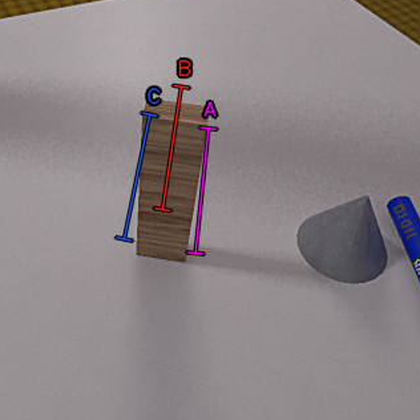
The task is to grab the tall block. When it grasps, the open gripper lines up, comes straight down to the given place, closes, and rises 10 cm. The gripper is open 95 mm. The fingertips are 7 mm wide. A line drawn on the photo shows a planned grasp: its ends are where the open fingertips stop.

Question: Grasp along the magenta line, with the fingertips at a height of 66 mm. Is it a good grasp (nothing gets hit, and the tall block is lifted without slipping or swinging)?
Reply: Yes.
